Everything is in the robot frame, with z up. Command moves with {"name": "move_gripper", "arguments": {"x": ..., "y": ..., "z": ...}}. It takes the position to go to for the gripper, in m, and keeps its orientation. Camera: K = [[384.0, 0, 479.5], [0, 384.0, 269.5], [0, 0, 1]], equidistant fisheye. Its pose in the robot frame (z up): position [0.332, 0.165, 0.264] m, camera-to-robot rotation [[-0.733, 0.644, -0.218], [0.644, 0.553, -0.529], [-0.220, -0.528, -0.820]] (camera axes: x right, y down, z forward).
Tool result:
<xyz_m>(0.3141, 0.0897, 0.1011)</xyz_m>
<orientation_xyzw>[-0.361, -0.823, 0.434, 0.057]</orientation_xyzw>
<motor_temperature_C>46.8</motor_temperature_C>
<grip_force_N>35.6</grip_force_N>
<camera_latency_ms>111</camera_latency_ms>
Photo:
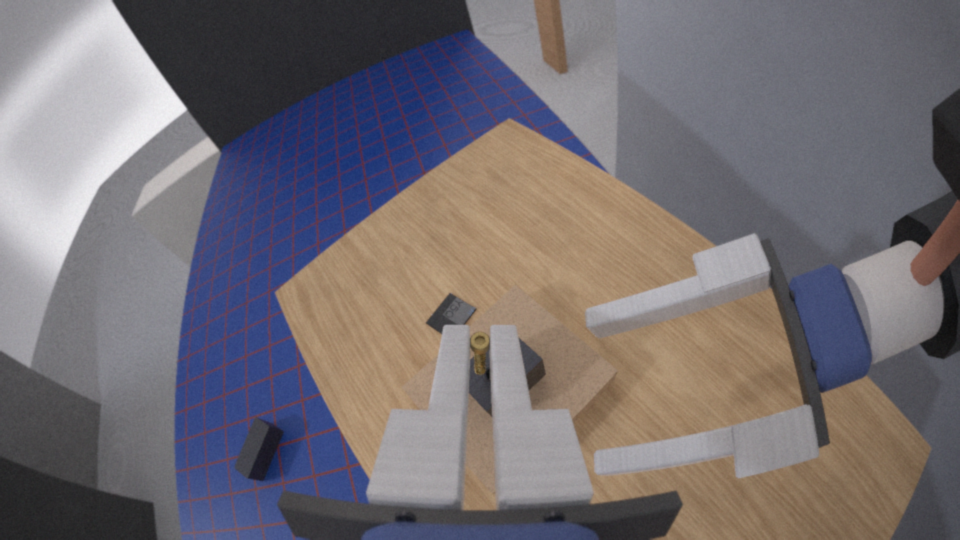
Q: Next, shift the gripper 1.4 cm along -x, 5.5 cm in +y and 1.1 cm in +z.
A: {"name": "move_gripper", "arguments": {"x": 0.3001, "y": 0.1447, "z": 0.1121}}
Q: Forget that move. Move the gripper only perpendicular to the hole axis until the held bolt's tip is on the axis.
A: {"name": "move_gripper", "arguments": {"x": 0.3101, "y": 0.0923, "z": 0.1011}}
